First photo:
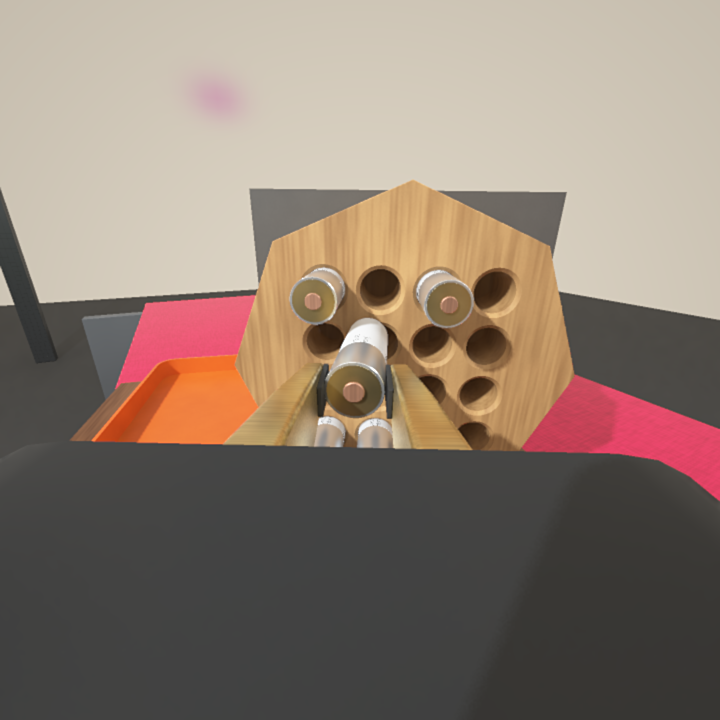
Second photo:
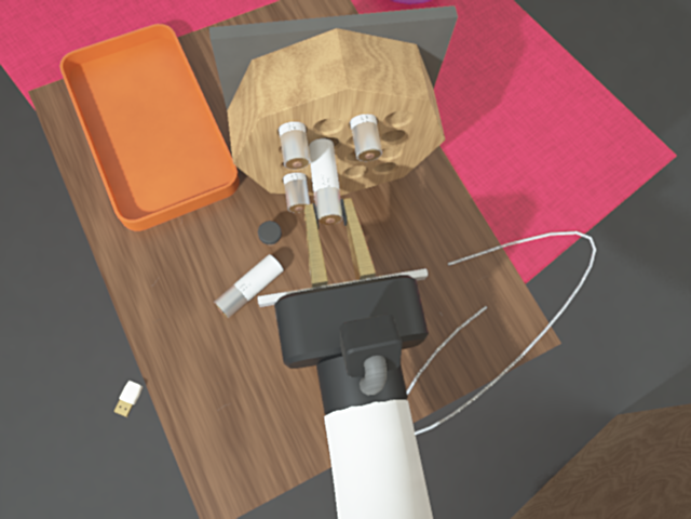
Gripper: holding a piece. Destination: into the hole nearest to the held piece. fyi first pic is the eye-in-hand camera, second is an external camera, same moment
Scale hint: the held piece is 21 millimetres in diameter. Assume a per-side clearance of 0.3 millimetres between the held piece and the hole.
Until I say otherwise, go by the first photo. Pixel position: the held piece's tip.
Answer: [367, 337]

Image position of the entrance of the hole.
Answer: [378, 344]

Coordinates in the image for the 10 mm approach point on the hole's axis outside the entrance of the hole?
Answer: [378, 350]

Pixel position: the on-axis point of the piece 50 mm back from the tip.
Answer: [359, 370]

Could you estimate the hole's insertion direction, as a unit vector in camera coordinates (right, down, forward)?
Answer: [0.05, -0.37, 0.93]

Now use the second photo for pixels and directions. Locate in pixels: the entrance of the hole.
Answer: [327, 144]

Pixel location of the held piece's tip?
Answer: [320, 145]

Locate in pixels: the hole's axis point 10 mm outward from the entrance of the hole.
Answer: [328, 155]

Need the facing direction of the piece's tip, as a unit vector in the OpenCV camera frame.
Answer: [-0.12, -0.93, 0.35]

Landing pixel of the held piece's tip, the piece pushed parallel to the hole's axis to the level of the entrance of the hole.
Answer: [320, 142]

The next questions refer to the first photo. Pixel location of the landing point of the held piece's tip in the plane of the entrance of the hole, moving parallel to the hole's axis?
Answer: [368, 335]

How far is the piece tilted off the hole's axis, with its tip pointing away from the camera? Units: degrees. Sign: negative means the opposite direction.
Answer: 2

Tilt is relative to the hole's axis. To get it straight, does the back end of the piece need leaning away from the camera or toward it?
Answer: Away from the camera

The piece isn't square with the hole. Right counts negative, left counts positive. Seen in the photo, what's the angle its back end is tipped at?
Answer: 2°

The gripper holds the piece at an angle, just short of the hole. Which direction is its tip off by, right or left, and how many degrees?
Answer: Right, 2 degrees

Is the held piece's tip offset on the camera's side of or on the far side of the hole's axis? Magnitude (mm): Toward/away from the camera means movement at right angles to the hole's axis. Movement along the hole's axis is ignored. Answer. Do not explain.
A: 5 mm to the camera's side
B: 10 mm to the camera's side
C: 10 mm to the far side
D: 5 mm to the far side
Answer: A

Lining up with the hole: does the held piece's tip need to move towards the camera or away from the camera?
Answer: Away

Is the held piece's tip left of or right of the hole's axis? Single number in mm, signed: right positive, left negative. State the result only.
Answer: -6

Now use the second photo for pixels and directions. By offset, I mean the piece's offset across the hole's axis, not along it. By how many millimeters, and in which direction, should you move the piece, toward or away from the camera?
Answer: 6 mm away from the camera

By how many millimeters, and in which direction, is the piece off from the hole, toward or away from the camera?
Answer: 6 mm toward the camera
